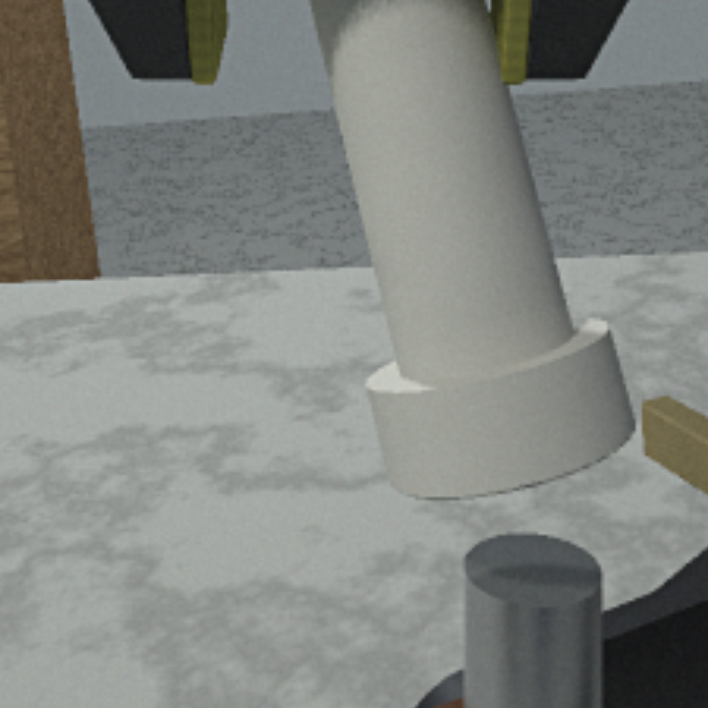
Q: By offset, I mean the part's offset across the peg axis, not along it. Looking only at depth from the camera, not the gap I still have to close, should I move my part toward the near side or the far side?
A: Toward the far side.

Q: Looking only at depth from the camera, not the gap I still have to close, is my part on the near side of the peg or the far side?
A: It's on the near side.

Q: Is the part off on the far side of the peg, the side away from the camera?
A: No

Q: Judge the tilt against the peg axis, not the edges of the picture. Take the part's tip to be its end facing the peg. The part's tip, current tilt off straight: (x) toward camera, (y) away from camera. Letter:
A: x

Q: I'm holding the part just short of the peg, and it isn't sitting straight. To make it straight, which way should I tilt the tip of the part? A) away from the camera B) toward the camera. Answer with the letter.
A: A

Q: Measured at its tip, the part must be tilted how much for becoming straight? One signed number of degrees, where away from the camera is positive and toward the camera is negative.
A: +8°

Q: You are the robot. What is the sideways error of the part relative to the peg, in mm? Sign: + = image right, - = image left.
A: -1.7 mm

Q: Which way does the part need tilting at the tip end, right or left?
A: Left

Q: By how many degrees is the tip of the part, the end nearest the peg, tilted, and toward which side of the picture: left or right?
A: 15° to the right
